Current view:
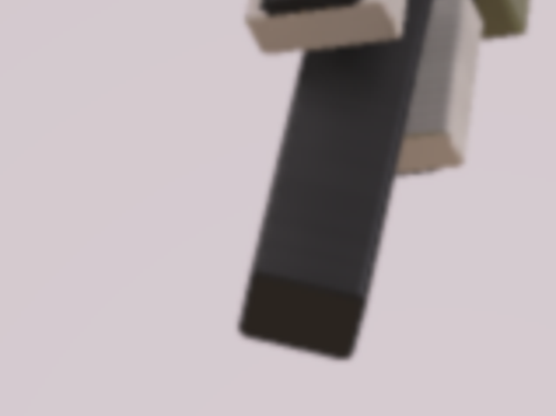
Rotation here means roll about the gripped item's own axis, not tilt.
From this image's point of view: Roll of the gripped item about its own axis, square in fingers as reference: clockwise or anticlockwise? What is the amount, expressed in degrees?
Clockwise, 28°
